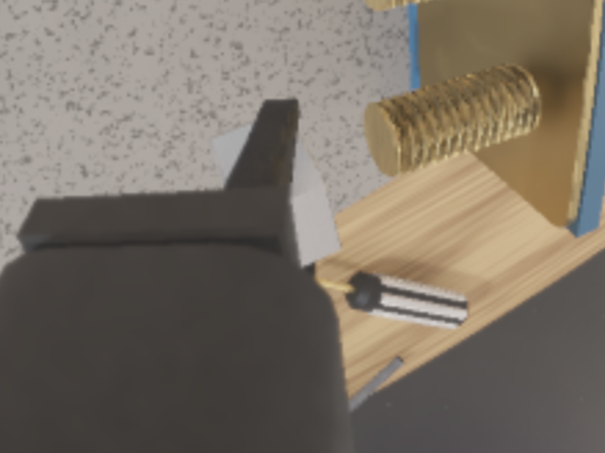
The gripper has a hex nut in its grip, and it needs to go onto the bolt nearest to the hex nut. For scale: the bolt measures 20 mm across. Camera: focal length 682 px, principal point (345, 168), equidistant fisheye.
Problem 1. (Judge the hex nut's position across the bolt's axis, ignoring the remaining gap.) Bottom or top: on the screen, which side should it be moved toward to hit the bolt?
top
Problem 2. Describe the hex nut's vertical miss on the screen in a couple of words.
Too far down
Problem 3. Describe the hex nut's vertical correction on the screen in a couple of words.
Move it up
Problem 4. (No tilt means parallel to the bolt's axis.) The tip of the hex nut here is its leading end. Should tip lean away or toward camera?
away
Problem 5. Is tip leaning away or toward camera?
toward
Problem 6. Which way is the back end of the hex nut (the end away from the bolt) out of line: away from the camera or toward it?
Away from the camera
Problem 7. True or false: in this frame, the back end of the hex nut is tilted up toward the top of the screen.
False
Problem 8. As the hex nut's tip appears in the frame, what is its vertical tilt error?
Tip tilted up
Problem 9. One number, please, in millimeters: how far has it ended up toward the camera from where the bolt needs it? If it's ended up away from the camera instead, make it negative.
+9 mm
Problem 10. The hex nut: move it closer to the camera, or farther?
Farther
